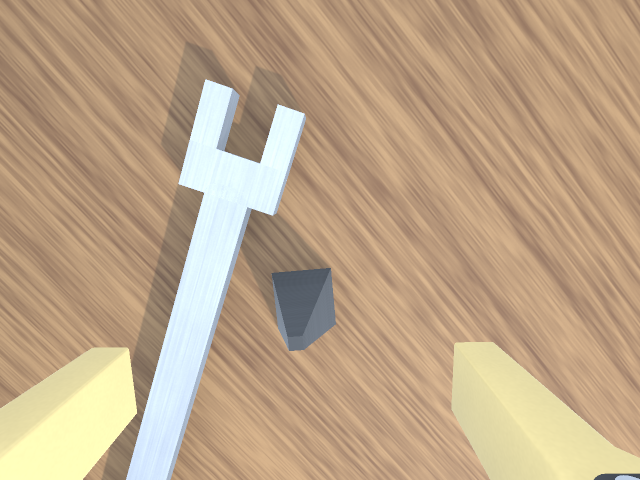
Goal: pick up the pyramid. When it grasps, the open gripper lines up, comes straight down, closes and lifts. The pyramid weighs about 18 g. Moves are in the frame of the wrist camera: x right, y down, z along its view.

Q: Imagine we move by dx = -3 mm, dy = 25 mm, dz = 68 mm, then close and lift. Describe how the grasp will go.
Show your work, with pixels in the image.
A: Open fingertips: (207, 374) and (387, 372)
Their height above the table: 31 mm
Way in: clear.
Between the pads: nothing. They close 7 mm to the side of it.
Answer: The fingers miss it, and close on air.

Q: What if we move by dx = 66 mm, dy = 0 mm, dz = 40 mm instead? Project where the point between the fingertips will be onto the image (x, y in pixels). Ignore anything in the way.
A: (476, 335)

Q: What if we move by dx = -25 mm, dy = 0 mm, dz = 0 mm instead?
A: (192, 379)

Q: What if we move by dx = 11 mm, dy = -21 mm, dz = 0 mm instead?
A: (334, 295)

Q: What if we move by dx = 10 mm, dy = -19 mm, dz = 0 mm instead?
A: (331, 303)

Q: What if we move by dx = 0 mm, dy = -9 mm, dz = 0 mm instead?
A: (291, 344)
